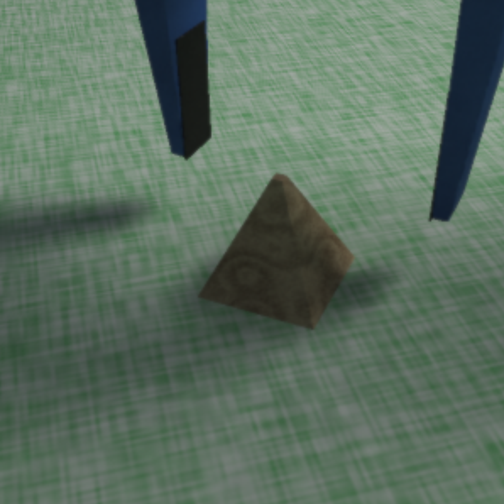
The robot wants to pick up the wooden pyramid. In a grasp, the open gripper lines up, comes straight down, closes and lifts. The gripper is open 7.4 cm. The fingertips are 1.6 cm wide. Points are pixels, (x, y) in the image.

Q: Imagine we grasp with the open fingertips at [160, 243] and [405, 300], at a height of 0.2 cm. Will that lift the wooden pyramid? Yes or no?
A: Yes
